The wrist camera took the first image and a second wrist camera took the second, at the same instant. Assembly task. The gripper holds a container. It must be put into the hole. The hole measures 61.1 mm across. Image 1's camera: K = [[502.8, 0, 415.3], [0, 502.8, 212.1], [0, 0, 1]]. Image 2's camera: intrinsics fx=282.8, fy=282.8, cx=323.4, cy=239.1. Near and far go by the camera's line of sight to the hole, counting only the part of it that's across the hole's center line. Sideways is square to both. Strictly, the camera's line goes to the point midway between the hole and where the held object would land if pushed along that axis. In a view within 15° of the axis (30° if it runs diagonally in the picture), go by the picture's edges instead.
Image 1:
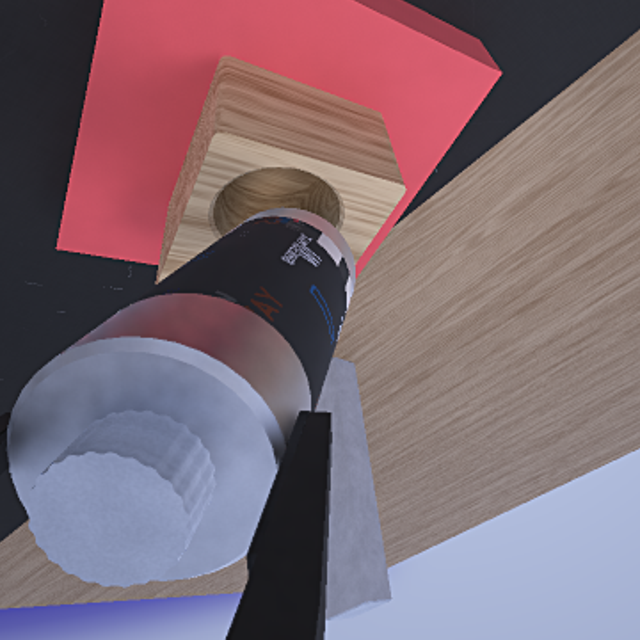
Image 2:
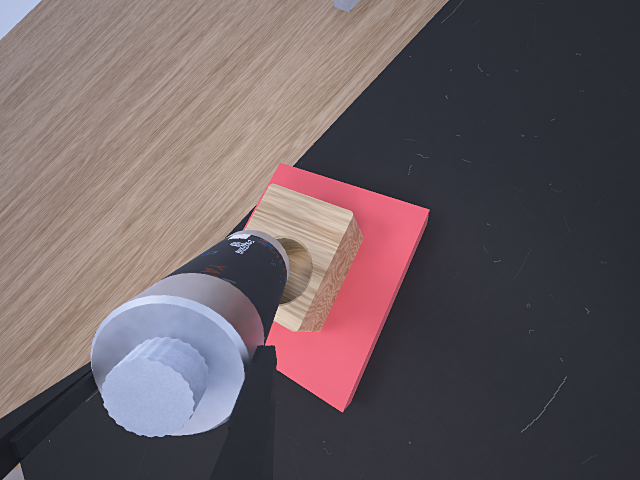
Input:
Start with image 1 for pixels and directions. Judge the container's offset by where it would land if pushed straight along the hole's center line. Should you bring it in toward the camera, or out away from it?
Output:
Out away from it

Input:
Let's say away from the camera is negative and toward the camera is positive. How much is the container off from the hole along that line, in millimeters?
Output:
+5.3 mm

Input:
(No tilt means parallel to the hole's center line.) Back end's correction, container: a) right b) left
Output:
a

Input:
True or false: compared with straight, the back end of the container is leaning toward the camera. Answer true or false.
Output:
true

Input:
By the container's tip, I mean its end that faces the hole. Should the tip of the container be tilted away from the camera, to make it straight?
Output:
No

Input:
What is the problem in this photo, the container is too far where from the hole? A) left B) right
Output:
B
